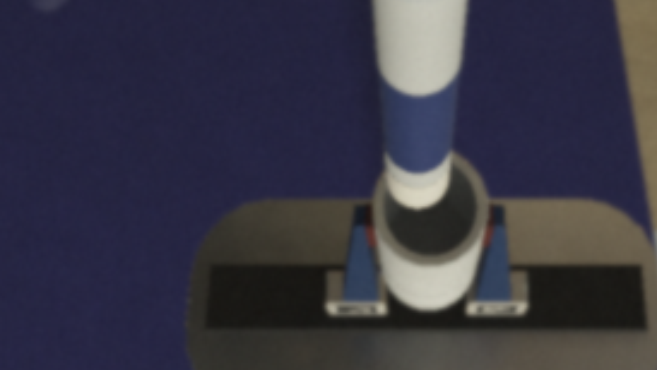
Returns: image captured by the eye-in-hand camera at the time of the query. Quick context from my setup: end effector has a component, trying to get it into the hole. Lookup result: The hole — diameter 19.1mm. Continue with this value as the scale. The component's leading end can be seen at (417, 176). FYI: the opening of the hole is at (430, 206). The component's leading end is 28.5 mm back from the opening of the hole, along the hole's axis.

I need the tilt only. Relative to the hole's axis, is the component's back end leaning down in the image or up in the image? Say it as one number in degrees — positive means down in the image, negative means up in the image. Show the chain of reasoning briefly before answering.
Leading end at (417, 176)
50 mm back along its center line: (418, 84)
If it were straight, that would be at (417, 90)
The difference has a component of 6.2 px up in the image
At about 6.88 px/mm, that's 6.2 / 6.88 = 0.9 mm
Its back end leans asin(0.9 / 50) = 1° that way, so its leading end points down in the image
So: -1
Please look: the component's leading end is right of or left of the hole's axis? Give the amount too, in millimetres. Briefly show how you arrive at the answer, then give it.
Leading end at (417, 176), hole at (430, 206)
Gap along the axis ≈ 28.5 mm
Pushed straight in, it lands at (417, 211)
Its miss has a component of 12.6 px left
Scale that way ≈ 4.93 px/mm
Offset = 12.6 / 4.93 = 2.6 mm
So: left, 2.6 mm
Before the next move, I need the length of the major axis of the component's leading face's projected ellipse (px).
52 px
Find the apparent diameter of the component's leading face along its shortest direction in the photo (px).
50 px
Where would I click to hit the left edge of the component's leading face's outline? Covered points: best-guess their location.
(392, 176)
